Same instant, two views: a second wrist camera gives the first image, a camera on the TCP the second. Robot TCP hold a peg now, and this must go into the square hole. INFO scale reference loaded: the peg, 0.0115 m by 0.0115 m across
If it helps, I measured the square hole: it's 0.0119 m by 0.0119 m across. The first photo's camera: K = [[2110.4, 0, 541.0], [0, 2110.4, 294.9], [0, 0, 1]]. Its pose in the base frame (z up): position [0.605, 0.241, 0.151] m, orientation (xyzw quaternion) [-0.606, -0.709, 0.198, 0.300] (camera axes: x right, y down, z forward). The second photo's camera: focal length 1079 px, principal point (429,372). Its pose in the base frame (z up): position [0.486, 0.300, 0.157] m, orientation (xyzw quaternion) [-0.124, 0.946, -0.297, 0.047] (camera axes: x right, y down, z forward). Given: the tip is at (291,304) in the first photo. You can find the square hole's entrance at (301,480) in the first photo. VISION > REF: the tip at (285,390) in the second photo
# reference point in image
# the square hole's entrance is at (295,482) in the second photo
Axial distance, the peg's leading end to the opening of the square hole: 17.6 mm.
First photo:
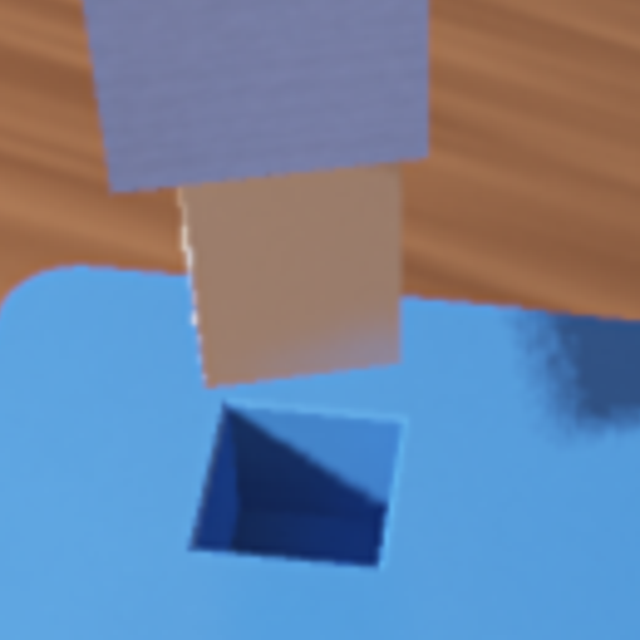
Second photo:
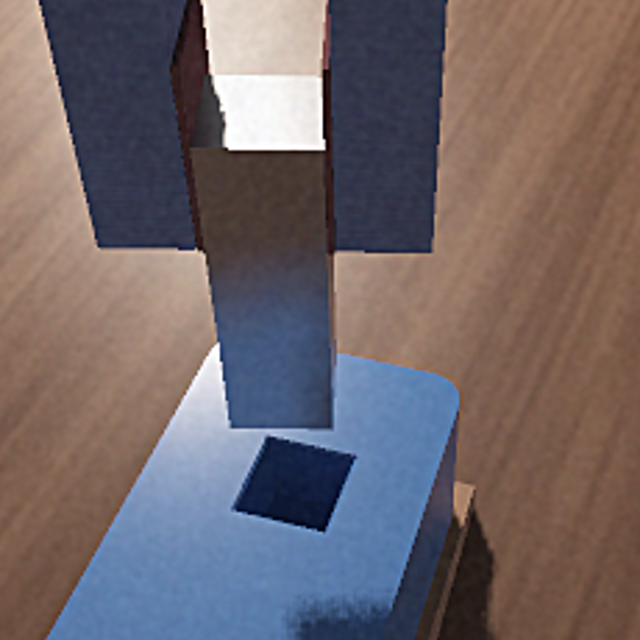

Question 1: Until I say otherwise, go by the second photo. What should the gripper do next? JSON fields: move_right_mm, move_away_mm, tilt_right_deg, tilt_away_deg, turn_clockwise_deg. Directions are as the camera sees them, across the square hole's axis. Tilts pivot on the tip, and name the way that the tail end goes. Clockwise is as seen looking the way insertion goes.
{"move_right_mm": 0.0, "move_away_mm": 0.0, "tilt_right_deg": -1, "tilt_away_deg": 0, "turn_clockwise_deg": 17}

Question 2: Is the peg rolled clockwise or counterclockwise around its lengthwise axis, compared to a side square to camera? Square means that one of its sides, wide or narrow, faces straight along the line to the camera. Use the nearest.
Clockwise
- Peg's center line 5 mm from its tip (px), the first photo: (287,246)
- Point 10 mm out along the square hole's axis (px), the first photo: (296,385)
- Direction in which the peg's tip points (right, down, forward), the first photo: [-0.04, 0.68, 0.73]
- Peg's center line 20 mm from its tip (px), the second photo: (274,260)
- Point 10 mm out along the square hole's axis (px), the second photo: (289,432)
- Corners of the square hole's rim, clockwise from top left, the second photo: (268,437), (354,457), (324,530), (234,509)
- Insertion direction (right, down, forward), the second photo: [-0.02, 0.68, 0.74]
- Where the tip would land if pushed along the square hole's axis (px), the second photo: (295,482)
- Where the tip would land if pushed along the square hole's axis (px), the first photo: (301,480)
